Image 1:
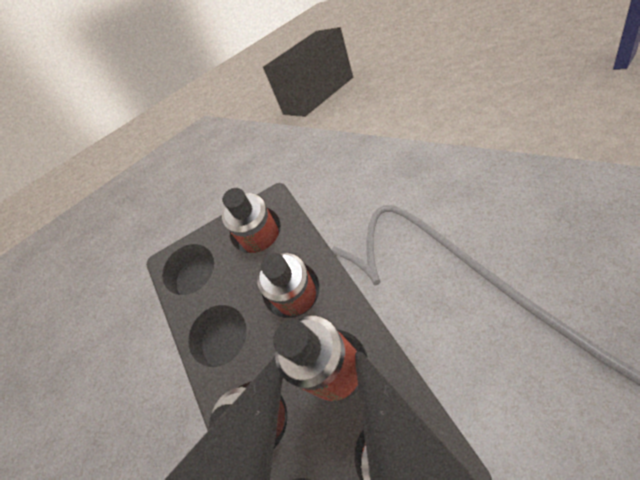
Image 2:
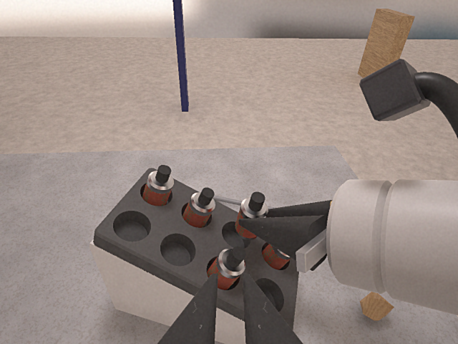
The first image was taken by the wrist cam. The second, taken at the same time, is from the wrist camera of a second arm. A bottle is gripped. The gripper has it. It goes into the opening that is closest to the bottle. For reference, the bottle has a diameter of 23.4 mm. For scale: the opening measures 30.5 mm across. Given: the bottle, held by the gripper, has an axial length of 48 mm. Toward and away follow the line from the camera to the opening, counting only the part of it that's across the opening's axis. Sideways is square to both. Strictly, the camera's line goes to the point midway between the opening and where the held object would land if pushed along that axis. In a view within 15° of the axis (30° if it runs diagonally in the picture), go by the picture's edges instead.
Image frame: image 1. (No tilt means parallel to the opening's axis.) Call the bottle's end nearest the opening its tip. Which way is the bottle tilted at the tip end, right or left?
Right

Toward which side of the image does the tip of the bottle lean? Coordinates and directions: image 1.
Right

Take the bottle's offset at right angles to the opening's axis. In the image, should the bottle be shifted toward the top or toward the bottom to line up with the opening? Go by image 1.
Toward the top

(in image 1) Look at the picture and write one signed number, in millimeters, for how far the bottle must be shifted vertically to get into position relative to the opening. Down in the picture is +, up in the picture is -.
-4.6 mm

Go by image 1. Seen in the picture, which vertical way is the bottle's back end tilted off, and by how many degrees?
Up, 7°

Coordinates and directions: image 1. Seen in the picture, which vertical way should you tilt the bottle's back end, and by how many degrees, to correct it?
Down, 7°
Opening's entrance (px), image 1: (335, 363)
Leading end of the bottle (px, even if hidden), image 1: (337, 371)
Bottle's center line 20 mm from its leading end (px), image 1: (321, 360)
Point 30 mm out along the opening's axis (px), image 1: (327, 355)
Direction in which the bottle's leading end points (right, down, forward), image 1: [0.33, 0.53, 0.78]
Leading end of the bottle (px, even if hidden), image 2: (246, 230)
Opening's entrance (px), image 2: (236, 234)
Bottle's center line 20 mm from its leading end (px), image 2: (251, 217)
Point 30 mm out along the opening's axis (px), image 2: (249, 216)
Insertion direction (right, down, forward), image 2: [-0.38, 0.67, 0.64]
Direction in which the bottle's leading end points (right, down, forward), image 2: [-0.15, 0.69, 0.71]
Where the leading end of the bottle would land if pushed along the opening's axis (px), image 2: (241, 237)
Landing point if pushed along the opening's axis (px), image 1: (339, 373)
